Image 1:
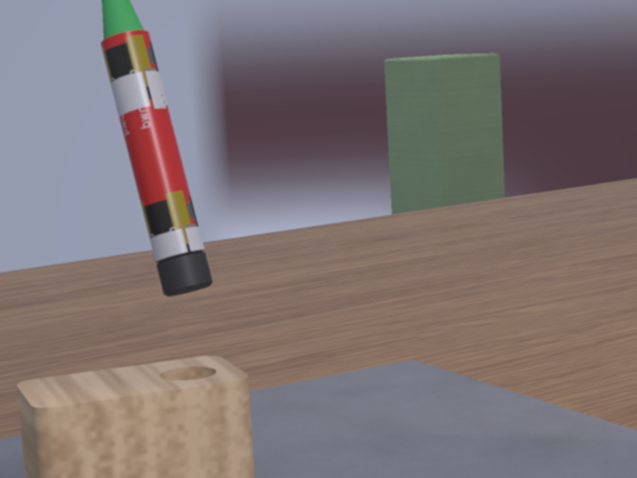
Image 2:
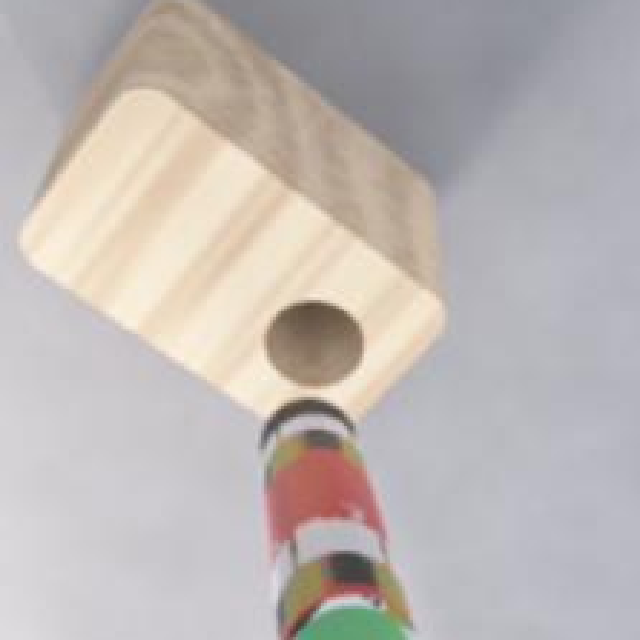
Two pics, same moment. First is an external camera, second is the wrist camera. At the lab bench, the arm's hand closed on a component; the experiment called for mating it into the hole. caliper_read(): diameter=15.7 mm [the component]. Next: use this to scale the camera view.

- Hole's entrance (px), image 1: (188, 373)
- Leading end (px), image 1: (189, 291)
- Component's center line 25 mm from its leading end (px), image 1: (169, 213)
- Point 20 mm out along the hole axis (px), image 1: (183, 310)
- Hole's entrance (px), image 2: (314, 344)
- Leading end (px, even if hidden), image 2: (308, 442)
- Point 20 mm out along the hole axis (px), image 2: (311, 406)
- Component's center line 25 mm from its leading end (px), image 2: (318, 492)
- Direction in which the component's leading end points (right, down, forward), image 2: [-0.12, -0.37, 0.92]
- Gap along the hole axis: 0.0263 m
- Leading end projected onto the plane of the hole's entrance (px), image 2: (312, 358)
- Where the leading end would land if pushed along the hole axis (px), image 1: (194, 374)

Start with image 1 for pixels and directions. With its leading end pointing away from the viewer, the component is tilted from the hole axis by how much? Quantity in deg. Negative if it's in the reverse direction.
-14

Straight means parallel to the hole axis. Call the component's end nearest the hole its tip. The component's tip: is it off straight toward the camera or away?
Toward, by 14°.

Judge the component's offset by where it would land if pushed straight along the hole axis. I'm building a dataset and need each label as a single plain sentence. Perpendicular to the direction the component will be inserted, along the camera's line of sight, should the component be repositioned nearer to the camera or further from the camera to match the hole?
It should be repositioned further from the camera.

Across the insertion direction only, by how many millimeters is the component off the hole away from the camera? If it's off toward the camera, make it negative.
-2.0 mm

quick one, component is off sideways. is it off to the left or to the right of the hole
to the right

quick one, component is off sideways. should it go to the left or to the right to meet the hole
to the left

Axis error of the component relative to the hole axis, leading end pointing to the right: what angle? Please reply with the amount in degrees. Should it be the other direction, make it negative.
10

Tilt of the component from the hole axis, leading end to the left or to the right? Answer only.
Right
